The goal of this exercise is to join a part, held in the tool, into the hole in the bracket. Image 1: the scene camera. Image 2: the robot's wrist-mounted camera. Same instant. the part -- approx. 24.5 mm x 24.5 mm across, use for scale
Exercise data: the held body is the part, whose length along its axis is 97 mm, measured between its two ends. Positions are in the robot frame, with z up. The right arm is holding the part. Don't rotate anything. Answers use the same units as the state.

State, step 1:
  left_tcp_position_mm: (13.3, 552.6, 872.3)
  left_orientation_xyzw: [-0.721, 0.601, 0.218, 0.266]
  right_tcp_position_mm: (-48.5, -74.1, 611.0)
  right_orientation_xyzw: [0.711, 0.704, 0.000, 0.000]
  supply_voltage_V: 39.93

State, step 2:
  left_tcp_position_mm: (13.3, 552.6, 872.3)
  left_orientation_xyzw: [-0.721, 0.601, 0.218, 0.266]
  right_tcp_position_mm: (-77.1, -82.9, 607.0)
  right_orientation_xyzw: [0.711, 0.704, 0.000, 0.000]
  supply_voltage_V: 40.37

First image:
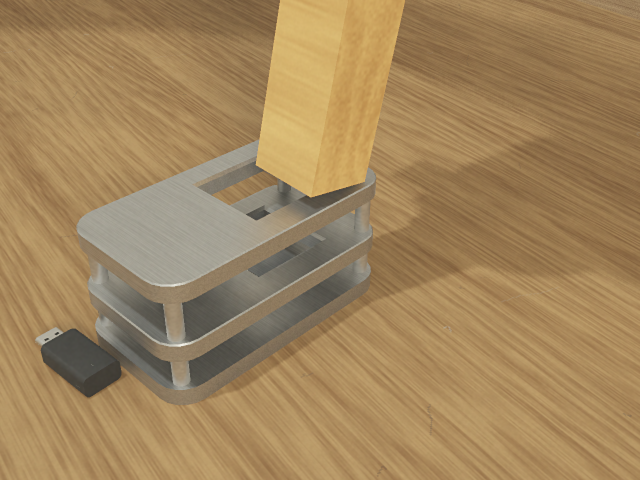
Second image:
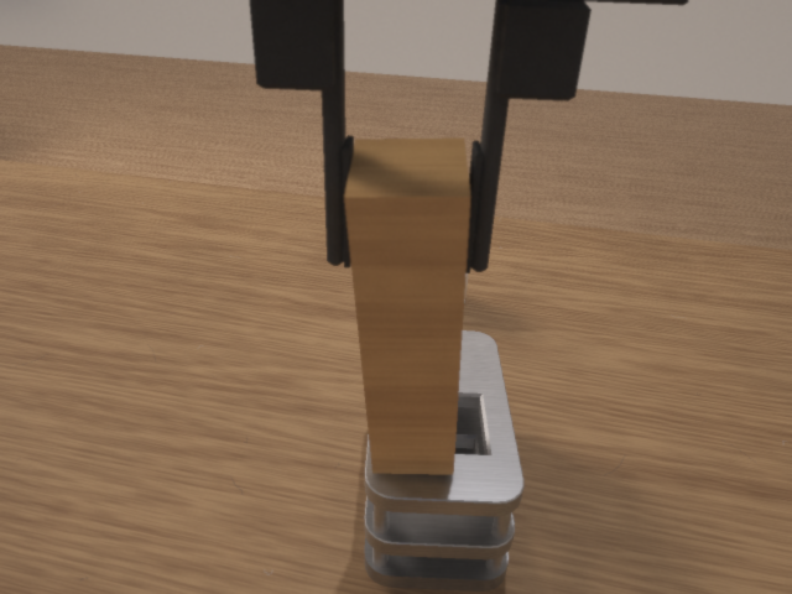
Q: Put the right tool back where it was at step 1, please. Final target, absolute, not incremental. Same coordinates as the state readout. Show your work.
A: Now at (-77.1, -82.9, 607.0)
Move by (28.6, 8.8, 4.0)
x: -77.1 + 28.6 = -48.5
y: -82.9 + 8.8 = -74.1
z: 607.0 + 4.0 = 611.0
=> (-48.5, -74.1, 611.0)
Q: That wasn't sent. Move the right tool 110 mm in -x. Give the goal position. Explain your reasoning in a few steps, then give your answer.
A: Now at (-77.1, -82.9, 607.0)
Move by (-110.0, 0.0, 0.0)
x: -77.1 - 110.0 = -187.1
y: -82.9 + 0.0 = -82.9
z: 607.0 + 0.0 = 607.0
=> (-187.1, -82.9, 607.0)
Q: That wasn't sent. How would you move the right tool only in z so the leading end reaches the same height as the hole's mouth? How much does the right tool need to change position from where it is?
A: (0.0, 0.0, -3.0)
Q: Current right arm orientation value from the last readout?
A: [0.711, 0.704, 0.000, 0.000]
